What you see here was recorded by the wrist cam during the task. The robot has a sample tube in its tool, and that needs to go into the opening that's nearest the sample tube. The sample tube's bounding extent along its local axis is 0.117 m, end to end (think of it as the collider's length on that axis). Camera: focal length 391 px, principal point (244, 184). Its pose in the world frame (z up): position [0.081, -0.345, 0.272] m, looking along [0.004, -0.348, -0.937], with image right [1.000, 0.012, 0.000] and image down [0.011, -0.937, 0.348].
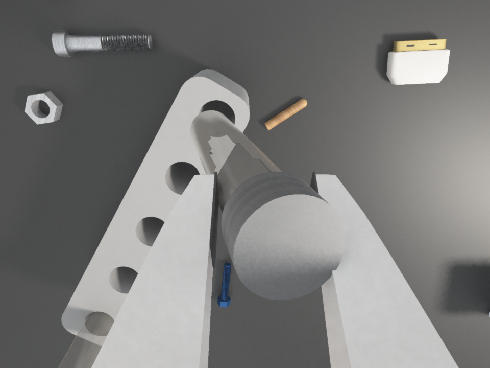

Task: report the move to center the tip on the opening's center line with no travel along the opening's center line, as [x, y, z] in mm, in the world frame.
[0.6, -0.7, 0.0]
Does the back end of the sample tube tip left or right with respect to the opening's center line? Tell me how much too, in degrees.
13° right
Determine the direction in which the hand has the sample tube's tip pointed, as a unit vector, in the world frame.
[-0.22, -0.01, -0.98]
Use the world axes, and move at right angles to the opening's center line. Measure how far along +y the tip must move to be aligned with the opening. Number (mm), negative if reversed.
-0.7
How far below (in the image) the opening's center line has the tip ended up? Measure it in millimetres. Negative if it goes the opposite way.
-0.7
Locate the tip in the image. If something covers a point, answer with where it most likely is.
(210, 130)
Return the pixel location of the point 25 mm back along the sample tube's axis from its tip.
(219, 143)
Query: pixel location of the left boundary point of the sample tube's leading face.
(192, 131)
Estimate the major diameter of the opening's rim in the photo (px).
38
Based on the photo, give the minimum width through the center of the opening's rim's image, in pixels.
37
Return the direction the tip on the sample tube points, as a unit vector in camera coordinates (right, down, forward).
[-0.22, -0.33, 0.92]
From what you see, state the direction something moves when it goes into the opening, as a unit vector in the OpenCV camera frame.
[0.00, -0.35, 0.94]
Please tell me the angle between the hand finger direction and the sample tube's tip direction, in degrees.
32
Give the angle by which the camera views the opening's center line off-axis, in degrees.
12
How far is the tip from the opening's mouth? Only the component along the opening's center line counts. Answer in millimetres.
Can't tell exactly when looking along the axis: roughly 23 to 46 mm. A side view would settle it.
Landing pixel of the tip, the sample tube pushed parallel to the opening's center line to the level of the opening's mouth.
(215, 117)
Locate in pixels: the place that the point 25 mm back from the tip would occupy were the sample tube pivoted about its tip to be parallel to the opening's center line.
(205, 144)
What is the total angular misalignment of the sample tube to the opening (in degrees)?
13
